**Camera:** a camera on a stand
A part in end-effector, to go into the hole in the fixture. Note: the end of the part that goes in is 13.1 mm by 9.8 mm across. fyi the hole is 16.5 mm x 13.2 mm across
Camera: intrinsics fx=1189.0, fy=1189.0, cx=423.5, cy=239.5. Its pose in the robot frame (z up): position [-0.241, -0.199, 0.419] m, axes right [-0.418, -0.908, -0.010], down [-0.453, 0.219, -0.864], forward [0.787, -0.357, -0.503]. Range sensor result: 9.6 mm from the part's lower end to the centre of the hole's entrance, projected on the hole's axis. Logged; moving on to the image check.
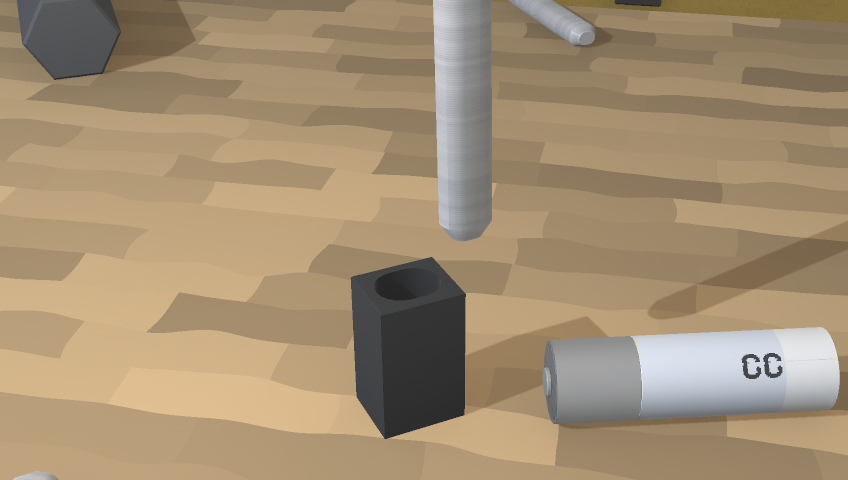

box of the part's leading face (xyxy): [450, 228, 481, 241]
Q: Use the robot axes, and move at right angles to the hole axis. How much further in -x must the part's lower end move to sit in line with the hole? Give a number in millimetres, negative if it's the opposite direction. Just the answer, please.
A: 0.3
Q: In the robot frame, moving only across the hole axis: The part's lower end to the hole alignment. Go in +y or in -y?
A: +y
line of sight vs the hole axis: 58°
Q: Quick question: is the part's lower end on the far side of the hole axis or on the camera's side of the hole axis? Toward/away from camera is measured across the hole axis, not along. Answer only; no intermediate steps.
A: far side
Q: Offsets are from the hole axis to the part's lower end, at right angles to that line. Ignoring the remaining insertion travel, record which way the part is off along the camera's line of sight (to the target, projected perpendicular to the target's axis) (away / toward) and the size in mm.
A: Away, 7.0 mm
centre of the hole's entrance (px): (407, 284)
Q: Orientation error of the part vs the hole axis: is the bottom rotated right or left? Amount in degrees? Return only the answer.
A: 1° right
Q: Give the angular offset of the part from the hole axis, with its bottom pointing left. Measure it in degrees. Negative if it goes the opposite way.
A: -1
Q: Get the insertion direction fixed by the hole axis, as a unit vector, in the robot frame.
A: [0.00, 0.00, -1.00]
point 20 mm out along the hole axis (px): (406, 211)
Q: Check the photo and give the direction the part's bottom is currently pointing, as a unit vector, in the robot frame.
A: [-0.05, 0.00, -1.00]
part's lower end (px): (465, 234)
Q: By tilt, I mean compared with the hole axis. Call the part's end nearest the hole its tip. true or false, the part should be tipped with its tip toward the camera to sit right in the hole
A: false
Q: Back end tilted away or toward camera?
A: away
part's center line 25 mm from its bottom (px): (464, 139)
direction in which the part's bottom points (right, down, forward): [0.03, 0.88, 0.47]
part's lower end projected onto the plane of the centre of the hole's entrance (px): (465, 268)
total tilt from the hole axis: 3°
